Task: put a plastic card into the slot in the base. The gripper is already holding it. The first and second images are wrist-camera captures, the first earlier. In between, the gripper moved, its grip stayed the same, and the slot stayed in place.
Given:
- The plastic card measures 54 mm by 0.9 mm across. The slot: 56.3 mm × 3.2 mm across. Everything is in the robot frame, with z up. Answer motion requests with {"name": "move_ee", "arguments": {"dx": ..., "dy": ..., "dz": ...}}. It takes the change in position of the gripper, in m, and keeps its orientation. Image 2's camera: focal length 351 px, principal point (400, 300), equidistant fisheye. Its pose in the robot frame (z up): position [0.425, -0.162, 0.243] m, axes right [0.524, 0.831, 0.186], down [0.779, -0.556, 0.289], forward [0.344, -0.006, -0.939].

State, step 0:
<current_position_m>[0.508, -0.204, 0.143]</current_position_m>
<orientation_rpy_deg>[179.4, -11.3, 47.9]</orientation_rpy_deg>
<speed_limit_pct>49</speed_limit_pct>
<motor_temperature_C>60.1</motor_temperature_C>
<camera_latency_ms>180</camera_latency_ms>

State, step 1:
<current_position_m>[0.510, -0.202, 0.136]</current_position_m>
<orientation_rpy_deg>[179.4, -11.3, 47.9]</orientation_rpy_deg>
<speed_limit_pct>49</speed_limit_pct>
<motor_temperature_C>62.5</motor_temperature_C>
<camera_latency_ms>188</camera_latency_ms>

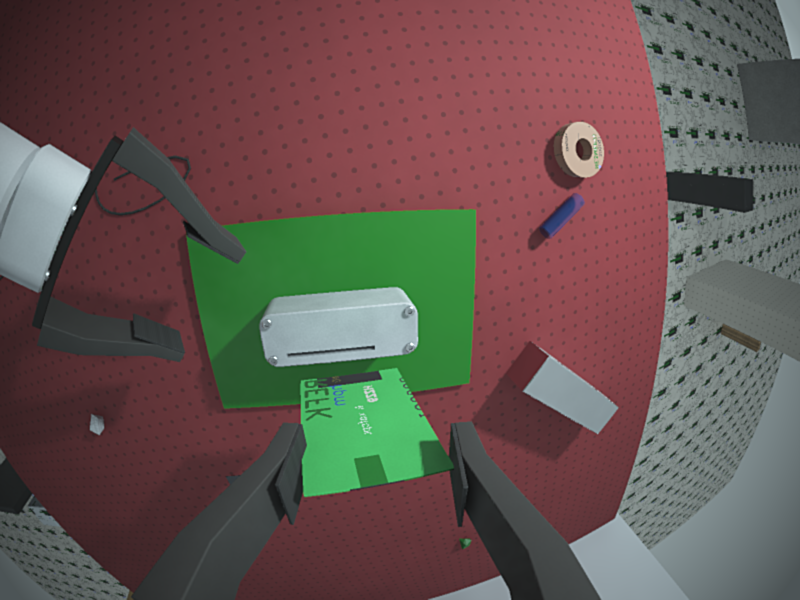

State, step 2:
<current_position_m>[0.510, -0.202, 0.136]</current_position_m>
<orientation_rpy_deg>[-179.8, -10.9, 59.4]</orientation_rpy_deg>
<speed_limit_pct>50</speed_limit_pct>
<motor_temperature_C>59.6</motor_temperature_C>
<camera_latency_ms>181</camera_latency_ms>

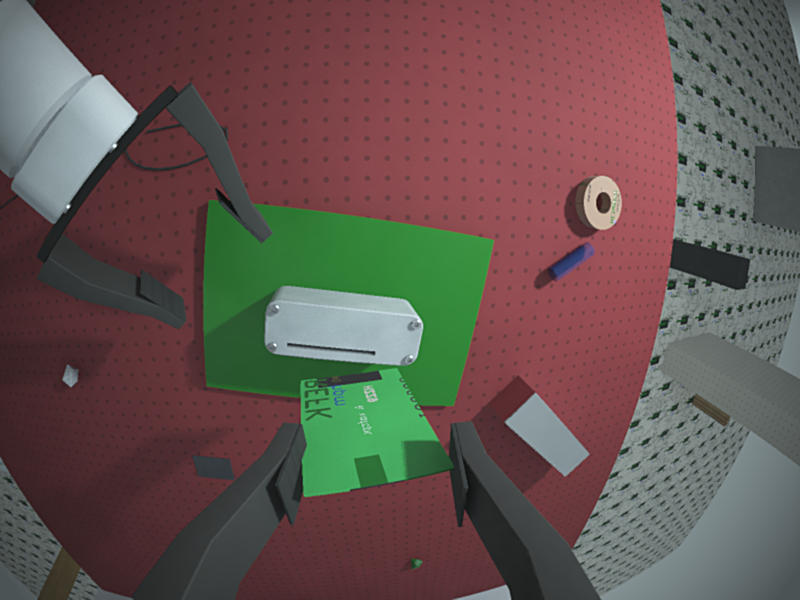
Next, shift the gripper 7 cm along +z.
{"name": "move_ee", "arguments": {"dx": 0.000, "dy": 0.000, "dz": 0.070}}
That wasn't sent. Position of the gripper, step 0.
[0.508, -0.204, 0.143]
